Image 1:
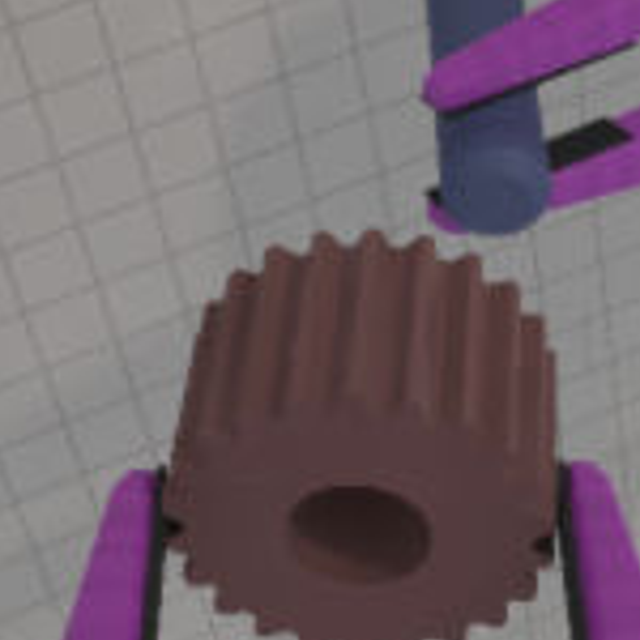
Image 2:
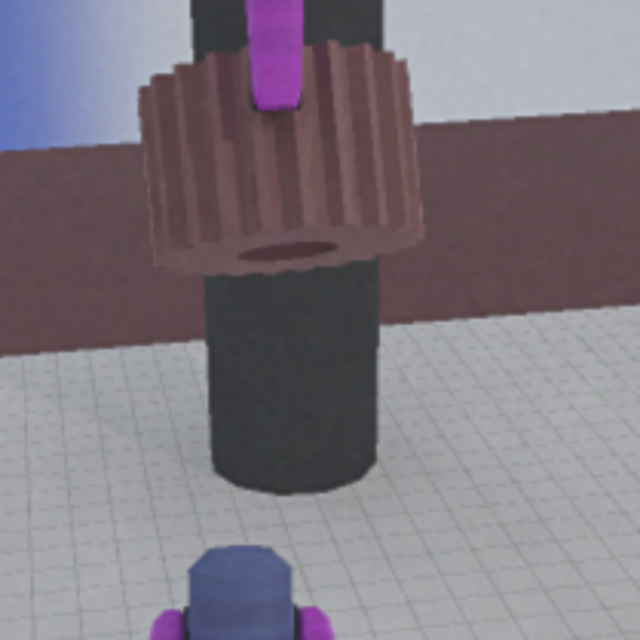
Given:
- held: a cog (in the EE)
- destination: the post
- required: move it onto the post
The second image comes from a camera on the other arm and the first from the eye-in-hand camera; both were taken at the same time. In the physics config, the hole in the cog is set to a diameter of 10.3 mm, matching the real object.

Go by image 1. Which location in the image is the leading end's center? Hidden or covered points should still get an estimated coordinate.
(375, 367)
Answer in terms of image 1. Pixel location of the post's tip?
(497, 203)
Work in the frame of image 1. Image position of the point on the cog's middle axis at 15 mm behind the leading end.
(359, 516)
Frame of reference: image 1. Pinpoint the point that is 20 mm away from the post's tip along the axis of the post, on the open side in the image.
(513, 347)
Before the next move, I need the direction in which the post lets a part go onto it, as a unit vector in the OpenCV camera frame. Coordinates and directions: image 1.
[-0.03, -0.61, 0.79]
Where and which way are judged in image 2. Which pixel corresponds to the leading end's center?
(288, 251)
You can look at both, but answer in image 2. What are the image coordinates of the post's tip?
(239, 549)
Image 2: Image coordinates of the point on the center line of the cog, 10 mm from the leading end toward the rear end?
(278, 152)
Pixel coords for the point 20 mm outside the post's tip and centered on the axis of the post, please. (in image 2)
(234, 336)
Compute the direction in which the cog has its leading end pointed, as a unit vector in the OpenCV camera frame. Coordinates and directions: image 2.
[0.09, 1.00, 0.00]
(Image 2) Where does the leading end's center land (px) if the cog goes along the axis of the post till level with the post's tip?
(293, 534)
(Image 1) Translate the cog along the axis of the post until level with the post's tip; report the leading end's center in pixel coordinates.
(369, 156)
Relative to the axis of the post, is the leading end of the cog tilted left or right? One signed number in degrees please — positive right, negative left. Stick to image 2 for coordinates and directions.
+4
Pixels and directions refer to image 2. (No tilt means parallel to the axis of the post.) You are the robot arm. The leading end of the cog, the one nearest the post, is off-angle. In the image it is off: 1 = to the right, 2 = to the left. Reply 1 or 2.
1
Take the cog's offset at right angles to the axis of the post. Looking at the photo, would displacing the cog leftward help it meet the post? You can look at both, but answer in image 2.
Yes
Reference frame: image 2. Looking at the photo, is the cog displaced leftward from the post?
No
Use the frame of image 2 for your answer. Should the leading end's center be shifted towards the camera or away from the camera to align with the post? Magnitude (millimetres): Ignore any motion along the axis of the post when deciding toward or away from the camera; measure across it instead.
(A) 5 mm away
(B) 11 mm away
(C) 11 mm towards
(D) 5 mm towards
C
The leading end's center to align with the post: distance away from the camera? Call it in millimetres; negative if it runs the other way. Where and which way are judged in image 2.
-11
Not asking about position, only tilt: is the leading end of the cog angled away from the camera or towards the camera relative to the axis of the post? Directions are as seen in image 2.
Towards
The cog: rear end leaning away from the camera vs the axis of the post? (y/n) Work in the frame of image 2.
Yes
